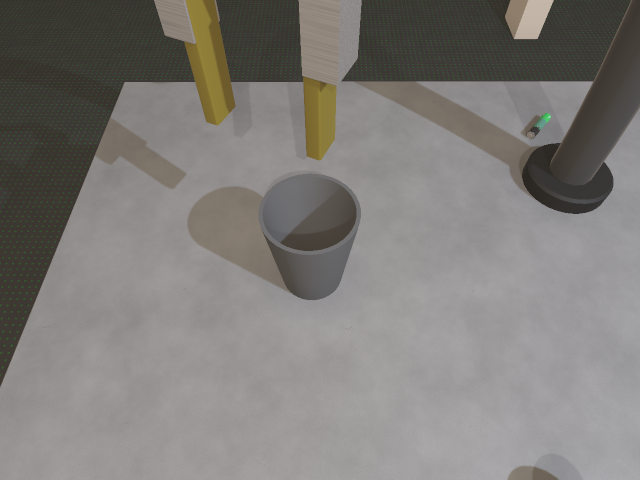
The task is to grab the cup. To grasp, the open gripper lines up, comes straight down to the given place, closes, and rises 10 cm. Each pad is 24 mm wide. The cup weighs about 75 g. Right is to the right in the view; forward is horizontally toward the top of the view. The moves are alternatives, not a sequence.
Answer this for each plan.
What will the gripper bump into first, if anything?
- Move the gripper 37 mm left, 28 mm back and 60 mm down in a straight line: Nothing
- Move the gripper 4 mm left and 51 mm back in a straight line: Nothing
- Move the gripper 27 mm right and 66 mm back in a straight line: Nothing
